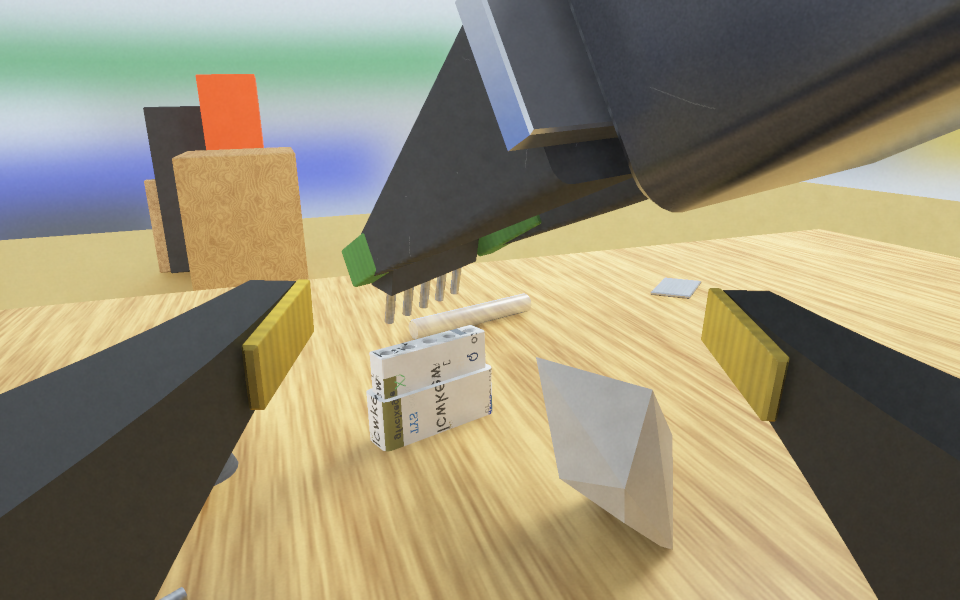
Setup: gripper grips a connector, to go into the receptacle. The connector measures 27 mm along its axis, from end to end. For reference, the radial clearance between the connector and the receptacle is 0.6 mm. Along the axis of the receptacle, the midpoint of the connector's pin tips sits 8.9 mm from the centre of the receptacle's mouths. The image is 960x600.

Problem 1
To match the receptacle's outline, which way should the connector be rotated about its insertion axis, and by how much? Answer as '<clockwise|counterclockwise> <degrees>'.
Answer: clockwise 14
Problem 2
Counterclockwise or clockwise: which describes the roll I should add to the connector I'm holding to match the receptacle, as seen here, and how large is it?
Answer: Clockwise, 14°.
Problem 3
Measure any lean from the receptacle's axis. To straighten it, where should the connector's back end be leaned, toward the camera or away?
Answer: It should be leaned away from the camera.
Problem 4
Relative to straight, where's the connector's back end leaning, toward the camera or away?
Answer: It's leaning toward the camera.
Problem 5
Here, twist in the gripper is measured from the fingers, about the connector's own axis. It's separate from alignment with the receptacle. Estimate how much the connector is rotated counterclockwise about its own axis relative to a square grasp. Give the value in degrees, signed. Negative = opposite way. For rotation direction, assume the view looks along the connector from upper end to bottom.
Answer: 12
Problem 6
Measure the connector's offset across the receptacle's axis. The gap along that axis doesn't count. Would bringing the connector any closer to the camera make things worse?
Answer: No
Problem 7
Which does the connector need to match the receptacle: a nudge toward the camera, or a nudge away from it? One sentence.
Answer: It needs a nudge toward the camera.
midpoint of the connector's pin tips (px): (423, 306)
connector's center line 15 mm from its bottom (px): (427, 267)
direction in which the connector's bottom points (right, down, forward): [-0.13, 0.87, 0.48]
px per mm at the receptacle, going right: 3.0
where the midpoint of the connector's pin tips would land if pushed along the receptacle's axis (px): (424, 330)
